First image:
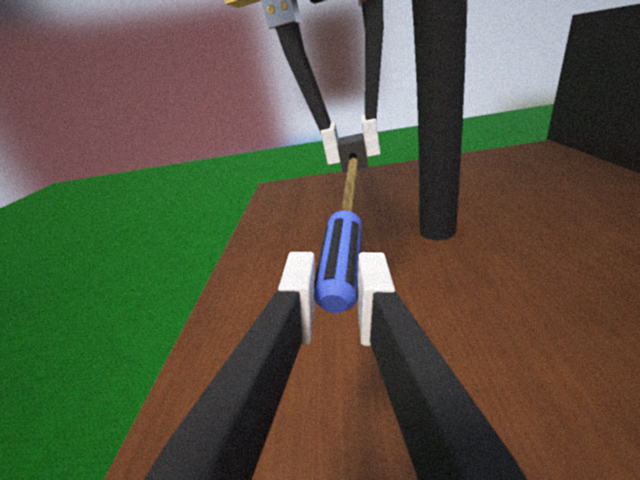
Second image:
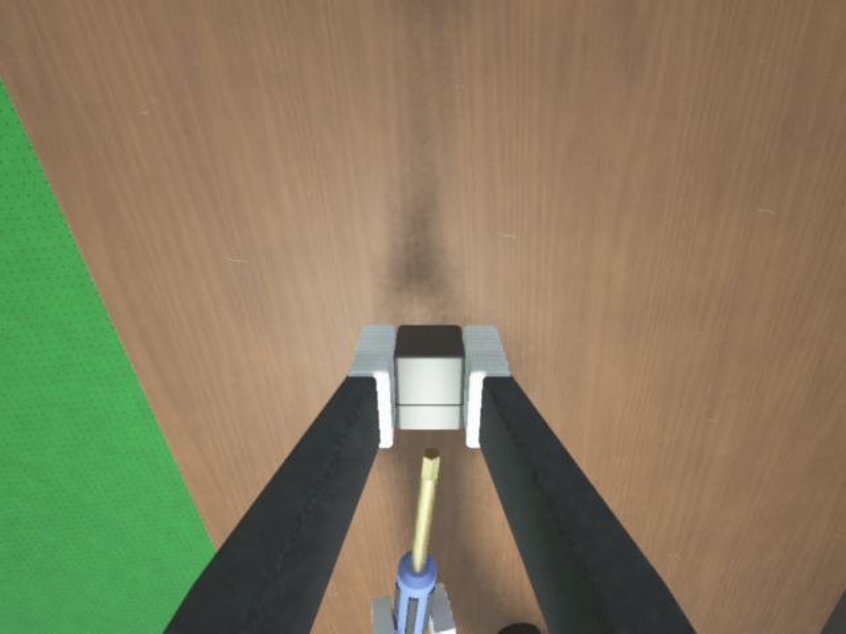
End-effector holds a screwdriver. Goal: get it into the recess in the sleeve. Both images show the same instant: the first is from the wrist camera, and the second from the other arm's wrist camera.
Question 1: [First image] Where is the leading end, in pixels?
(353,161)
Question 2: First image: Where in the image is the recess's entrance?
(352,156)
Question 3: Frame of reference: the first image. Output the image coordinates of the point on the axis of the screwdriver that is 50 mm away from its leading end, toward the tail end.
(348,201)
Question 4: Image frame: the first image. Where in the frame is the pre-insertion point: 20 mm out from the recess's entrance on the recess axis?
(352,165)
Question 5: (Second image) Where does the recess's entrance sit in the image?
(429,407)
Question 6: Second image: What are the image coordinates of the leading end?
(431,453)
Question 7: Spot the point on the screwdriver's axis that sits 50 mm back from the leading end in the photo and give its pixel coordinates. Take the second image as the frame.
(420,539)
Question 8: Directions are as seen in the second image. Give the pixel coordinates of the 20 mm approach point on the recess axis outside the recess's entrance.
(429,456)
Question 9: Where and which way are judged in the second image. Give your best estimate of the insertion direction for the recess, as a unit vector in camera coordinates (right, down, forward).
[0.00, -0.90, -0.43]
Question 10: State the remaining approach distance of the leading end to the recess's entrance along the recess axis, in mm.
17.1 mm
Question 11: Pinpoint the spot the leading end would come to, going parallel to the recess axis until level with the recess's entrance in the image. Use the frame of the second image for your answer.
(431,410)
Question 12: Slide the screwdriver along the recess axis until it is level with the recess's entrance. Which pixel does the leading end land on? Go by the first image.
(353,154)
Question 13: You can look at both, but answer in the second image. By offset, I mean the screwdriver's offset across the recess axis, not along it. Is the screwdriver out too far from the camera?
No
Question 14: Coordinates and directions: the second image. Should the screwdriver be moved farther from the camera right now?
Yes
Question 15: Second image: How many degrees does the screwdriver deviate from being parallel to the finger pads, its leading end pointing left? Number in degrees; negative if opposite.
-5.6
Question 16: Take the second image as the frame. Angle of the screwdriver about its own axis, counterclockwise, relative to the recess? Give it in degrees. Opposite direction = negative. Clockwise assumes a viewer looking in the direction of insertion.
-2.8
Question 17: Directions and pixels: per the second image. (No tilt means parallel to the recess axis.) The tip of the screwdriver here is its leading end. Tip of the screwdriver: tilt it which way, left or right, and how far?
4.8° to the left
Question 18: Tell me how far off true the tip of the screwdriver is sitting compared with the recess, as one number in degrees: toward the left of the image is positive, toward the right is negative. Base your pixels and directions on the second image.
-4.8°
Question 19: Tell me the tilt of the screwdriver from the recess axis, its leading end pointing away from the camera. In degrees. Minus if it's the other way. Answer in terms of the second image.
-7.2
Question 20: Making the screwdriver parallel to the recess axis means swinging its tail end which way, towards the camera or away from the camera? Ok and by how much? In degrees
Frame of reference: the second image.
towards, 7.2 degrees
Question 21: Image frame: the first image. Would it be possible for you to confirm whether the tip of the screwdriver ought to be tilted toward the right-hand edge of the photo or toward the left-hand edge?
It ought to be tilted toward the left-hand edge.
